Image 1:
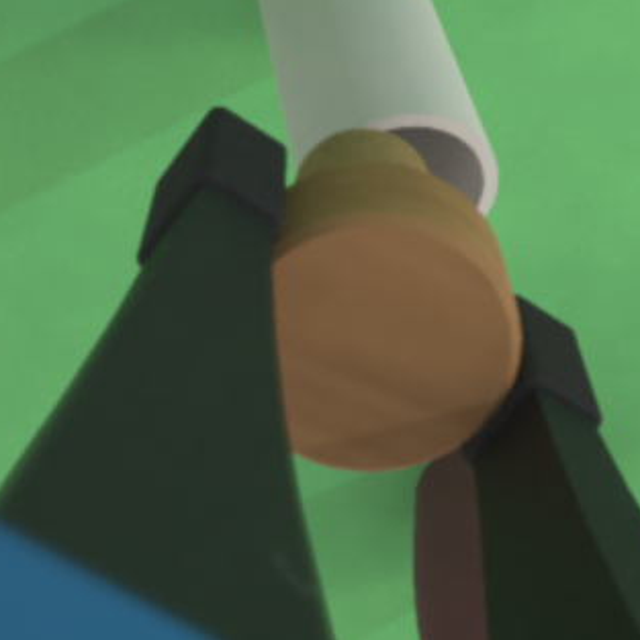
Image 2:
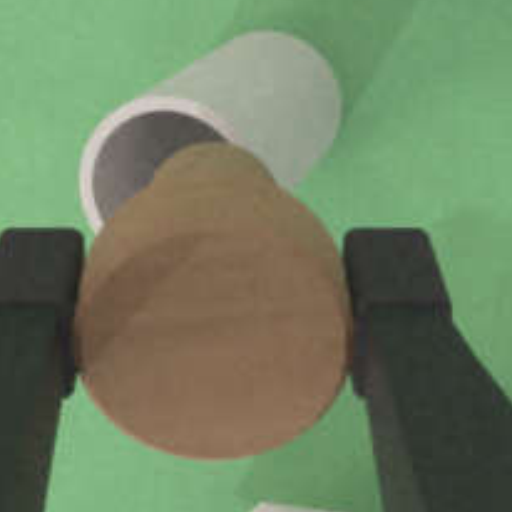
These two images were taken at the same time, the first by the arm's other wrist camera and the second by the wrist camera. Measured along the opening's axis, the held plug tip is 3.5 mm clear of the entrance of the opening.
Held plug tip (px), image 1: [362, 191]
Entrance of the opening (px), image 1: [401, 193]
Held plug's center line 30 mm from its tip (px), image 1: [371, 322]
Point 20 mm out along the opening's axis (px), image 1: [437, 310]
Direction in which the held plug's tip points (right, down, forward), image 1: [-0.03, -0.32, 0.95]
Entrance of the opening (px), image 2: [168, 190]
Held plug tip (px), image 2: [213, 202]
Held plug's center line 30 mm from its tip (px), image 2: [213, 322]
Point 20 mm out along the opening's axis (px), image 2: [114, 236]
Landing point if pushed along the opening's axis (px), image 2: [221, 195]
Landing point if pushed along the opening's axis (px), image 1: [357, 172]
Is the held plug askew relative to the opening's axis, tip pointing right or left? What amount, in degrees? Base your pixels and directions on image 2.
Left, 16°
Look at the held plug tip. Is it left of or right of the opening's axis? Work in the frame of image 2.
Right
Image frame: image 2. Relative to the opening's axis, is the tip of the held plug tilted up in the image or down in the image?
Up
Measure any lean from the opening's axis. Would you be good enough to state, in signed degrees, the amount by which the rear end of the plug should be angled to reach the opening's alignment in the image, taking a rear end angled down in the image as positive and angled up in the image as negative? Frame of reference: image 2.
-8°
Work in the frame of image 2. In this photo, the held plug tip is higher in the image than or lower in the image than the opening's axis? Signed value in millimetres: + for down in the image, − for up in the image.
0.1
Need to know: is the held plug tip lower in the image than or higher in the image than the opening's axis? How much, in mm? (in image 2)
Lower, 0.1 mm
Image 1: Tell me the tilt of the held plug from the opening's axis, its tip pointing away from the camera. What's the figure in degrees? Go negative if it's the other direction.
17
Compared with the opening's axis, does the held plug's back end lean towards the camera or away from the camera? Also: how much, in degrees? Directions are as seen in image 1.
Towards, 17°
